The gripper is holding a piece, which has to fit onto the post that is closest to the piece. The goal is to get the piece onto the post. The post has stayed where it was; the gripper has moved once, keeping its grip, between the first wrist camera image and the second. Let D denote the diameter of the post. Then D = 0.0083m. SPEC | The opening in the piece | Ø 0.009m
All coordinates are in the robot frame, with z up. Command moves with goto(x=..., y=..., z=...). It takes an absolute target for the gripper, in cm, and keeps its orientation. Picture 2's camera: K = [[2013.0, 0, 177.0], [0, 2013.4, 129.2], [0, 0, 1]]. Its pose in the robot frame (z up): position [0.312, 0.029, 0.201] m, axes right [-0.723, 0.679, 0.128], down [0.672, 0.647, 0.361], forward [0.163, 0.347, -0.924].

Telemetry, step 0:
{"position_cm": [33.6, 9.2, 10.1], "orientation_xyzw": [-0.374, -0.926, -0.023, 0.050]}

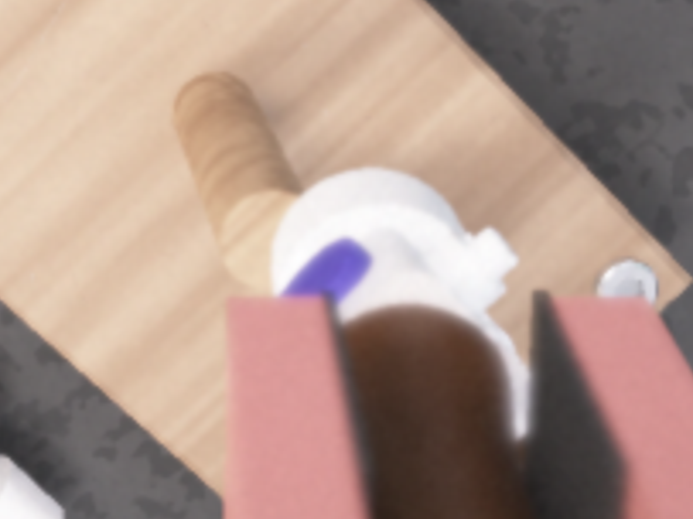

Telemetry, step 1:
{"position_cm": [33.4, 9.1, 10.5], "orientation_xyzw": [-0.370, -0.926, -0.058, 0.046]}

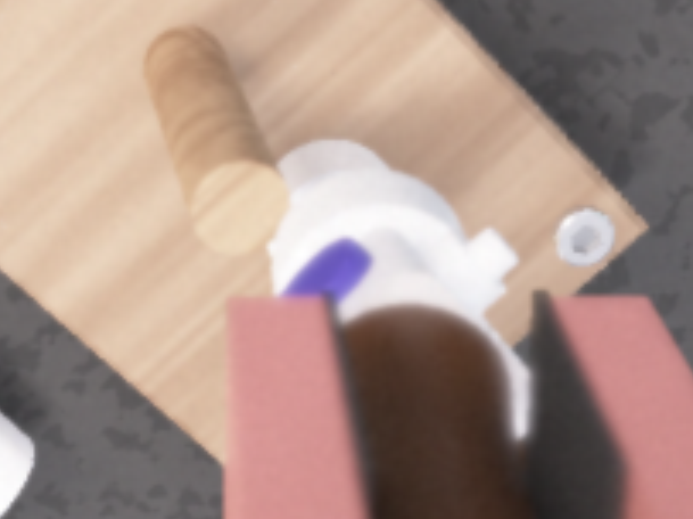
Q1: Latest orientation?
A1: [-0.370, -0.926, -0.058, 0.046]
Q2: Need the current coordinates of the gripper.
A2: [33.4, 9.1, 10.5]
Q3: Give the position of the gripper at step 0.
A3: [33.6, 9.2, 10.1]
